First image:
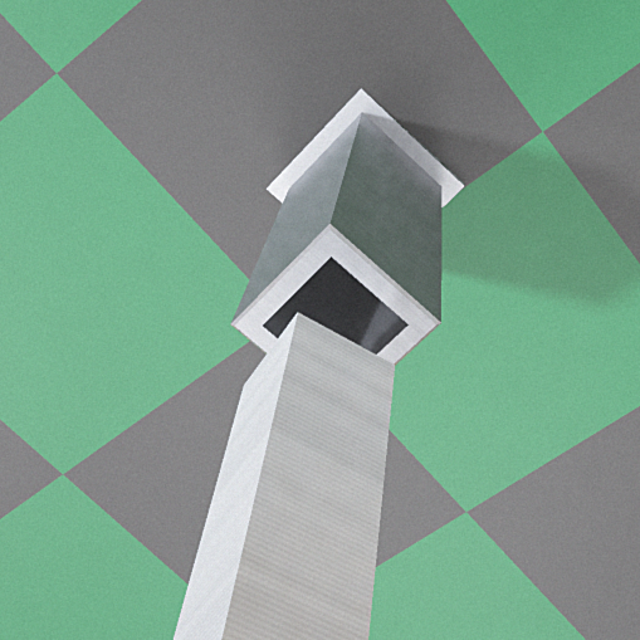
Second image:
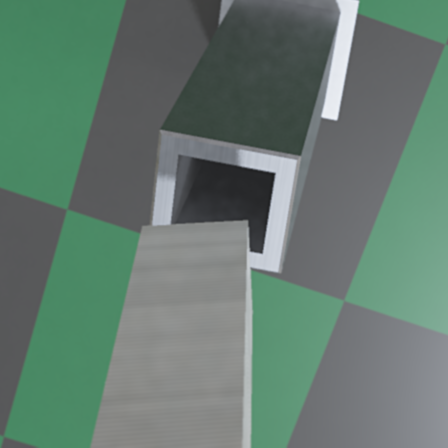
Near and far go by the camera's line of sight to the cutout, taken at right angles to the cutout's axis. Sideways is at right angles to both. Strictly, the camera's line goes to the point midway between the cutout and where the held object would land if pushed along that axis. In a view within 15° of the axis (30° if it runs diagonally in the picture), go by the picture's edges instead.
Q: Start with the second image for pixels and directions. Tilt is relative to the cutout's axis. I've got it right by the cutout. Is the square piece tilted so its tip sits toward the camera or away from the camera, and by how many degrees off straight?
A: Tip away from the camera, 8°
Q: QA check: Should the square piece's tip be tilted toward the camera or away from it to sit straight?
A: The tip should be tilted 8° toward the camera.
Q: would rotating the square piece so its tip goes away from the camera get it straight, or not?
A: no
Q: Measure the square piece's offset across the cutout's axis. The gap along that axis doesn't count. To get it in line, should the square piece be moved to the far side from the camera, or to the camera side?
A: To the camera side, 1 mm.
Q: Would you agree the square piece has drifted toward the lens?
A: No
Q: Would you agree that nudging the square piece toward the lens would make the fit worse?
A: No
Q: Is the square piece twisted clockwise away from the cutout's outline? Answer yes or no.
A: No
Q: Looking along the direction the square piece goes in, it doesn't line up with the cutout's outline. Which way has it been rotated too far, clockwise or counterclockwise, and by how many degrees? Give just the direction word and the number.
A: counterclockwise 10
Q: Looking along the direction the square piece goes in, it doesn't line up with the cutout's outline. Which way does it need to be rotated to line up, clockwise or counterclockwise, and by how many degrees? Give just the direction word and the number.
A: clockwise 10
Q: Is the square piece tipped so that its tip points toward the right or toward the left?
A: Its tip points toward the left.
